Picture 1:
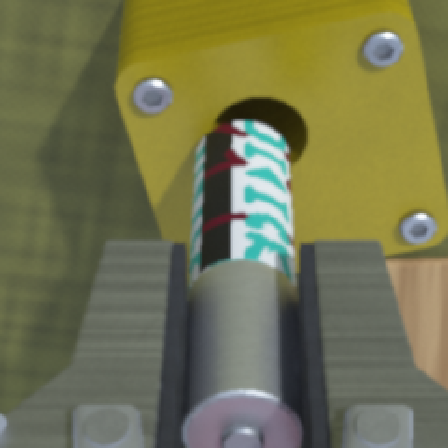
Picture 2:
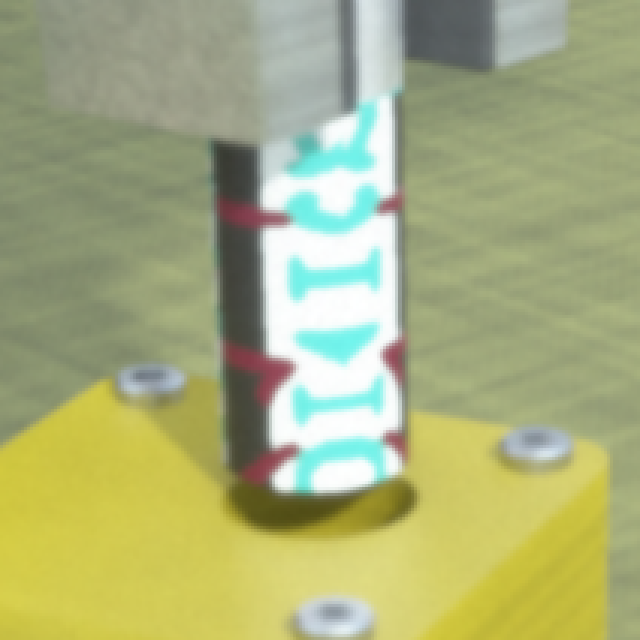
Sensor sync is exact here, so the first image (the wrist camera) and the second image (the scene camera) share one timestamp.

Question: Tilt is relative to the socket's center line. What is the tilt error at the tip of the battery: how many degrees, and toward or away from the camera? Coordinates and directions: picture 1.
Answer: 2° toward the camera

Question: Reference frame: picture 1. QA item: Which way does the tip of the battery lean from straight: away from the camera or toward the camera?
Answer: The tip leans 2° toward the camera.

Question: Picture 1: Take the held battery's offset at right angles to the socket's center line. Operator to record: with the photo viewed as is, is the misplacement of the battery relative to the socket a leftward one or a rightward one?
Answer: Leftward

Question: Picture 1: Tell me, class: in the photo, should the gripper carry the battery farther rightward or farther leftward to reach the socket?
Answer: It should carry it farther rightward.

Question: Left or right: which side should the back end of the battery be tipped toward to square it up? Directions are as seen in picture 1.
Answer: Right

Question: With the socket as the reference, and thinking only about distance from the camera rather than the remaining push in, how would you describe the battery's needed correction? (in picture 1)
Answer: Closer to the camera
